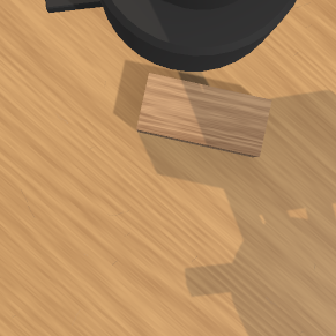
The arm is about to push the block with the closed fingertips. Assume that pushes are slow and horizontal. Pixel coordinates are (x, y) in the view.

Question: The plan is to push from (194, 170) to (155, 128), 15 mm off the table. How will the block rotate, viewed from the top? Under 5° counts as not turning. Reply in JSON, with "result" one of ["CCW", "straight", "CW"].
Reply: {"result": "CW"}
